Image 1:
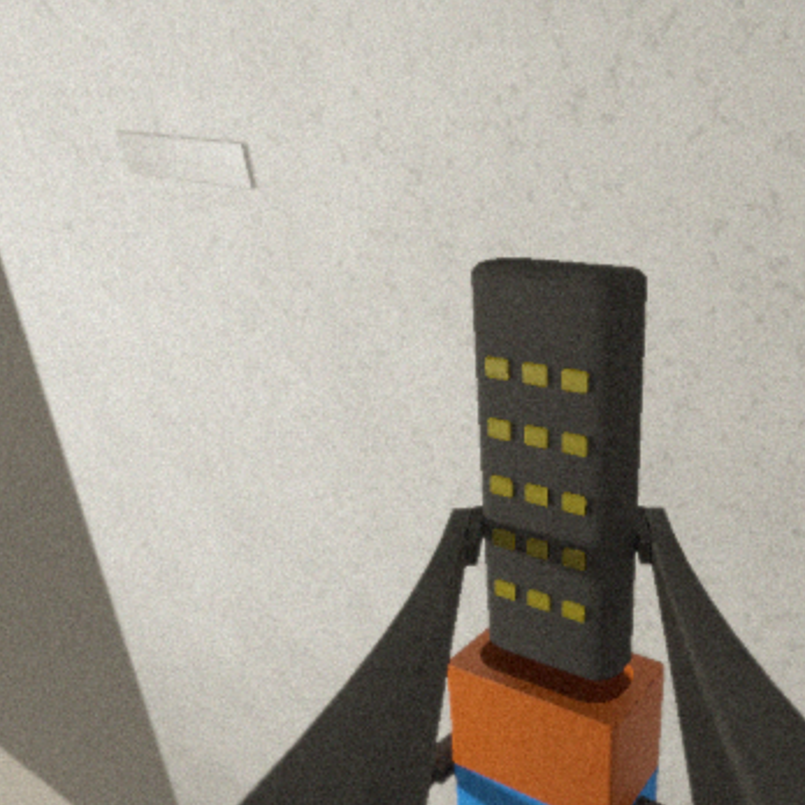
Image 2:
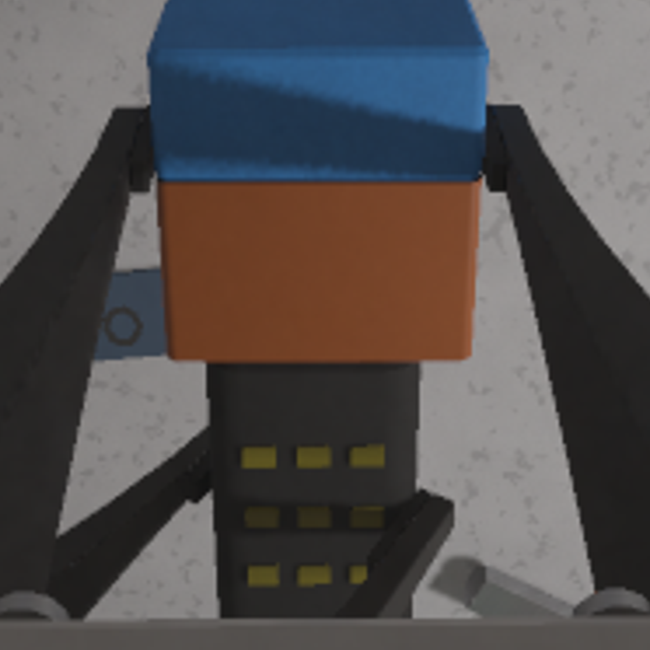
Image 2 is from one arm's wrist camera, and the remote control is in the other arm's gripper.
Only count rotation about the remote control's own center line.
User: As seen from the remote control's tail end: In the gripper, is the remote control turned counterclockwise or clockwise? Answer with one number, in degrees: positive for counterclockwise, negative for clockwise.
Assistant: -31
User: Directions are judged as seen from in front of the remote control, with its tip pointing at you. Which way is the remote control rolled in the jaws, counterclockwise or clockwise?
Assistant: counterclockwise
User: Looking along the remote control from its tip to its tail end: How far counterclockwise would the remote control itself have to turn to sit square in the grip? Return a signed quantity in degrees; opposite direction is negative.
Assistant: -31
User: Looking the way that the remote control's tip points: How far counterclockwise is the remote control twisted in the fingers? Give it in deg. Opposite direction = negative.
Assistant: -31
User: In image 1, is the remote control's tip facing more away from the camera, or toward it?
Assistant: away
